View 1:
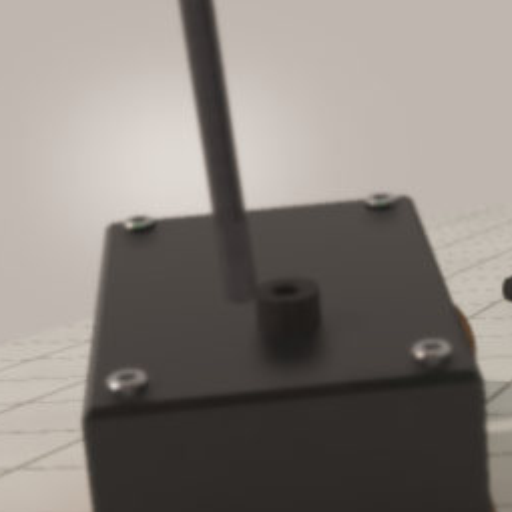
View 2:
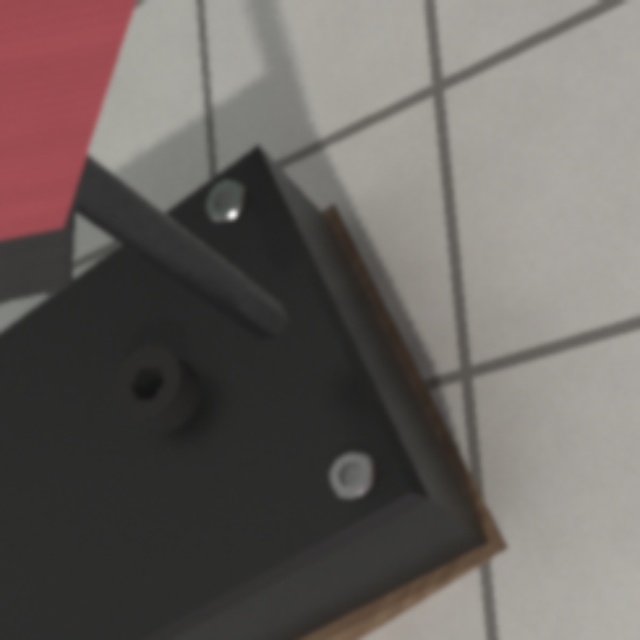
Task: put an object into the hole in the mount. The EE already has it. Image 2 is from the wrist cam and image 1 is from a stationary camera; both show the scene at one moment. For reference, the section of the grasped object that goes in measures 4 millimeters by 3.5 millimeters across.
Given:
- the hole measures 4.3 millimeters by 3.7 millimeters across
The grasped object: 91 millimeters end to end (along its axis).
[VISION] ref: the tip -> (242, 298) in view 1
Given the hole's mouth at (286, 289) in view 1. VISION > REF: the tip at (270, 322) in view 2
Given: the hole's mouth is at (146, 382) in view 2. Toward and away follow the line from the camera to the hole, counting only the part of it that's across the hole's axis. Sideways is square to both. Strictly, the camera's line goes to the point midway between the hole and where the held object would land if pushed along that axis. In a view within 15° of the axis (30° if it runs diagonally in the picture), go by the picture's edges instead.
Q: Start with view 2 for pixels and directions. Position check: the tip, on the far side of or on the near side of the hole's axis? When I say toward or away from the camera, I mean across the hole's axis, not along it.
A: Near side
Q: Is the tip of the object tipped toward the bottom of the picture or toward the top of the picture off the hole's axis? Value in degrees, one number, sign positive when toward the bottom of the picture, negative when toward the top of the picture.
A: -2
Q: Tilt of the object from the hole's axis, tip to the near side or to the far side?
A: Far side
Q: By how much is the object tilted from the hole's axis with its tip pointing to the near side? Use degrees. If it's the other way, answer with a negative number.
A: -3
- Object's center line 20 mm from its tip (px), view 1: (217, 136)
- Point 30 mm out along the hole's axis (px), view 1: (267, 61)
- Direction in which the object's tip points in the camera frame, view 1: [0.12, 0.95, 0.30]
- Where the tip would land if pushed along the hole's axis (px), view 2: (294, 341)
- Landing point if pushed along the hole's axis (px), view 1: (246, 343)
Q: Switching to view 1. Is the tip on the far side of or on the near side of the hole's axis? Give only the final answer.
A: Near side
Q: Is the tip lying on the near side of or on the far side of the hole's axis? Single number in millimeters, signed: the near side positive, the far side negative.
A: 16.6
